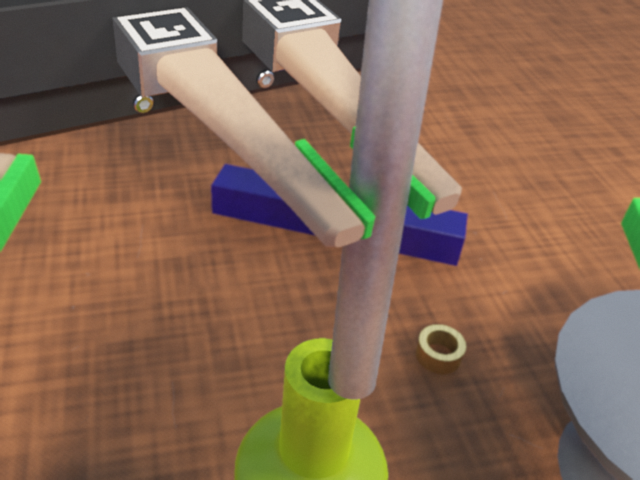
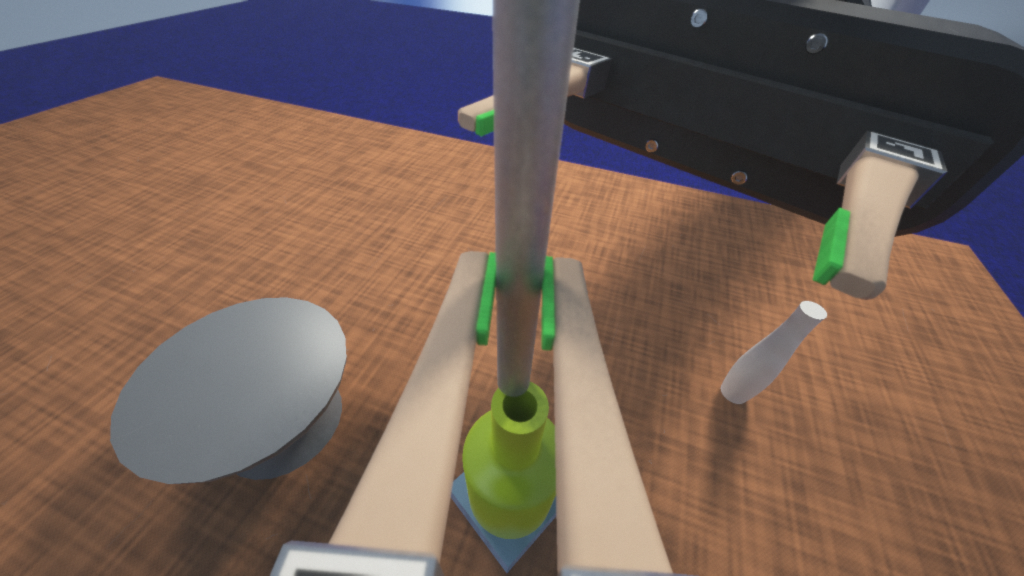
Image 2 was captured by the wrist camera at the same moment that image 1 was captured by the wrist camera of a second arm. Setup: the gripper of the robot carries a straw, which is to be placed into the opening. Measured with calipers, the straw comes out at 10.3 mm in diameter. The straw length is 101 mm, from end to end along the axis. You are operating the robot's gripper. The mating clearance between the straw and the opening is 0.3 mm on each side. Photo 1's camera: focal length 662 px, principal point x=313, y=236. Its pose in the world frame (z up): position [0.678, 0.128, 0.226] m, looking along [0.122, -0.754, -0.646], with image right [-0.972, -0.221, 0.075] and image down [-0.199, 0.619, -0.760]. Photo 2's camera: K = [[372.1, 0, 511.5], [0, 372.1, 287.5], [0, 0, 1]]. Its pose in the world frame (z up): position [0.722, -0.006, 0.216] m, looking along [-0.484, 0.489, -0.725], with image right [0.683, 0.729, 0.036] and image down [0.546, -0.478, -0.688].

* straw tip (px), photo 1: x=352, y=380
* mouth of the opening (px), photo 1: x=325, y=369
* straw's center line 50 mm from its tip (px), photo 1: x=379, y=187
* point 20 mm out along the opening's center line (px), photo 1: x=333, y=307
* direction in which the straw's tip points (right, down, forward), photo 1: [-0.06, 0.79, 0.61]
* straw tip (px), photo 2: x=513, y=381
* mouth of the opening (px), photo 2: x=520, y=405
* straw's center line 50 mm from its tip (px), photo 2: x=519, y=274
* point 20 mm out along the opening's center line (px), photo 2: x=523, y=371
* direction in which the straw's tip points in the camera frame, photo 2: [-0.02, 0.65, 0.76]
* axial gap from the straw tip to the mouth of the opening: 2.4 mm
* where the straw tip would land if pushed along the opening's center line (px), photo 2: x=513, y=385
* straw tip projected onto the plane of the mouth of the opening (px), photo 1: x=350, y=387

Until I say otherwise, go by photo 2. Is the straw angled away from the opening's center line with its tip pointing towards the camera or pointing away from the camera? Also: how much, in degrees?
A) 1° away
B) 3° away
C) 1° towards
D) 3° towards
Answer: B

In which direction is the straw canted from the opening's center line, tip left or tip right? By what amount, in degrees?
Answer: 0°

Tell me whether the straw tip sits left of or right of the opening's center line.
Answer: left

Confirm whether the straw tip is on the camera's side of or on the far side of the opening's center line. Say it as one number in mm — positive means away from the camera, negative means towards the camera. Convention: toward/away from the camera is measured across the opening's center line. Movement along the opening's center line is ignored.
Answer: 6.6

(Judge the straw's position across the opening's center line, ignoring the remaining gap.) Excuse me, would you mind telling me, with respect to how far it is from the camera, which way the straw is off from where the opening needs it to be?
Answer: Too far from the camera

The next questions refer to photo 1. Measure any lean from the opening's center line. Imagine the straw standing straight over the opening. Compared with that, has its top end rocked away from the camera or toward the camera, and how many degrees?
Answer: Away from the camera, 3 degrees.

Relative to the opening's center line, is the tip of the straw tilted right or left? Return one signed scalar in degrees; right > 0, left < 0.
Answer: 1
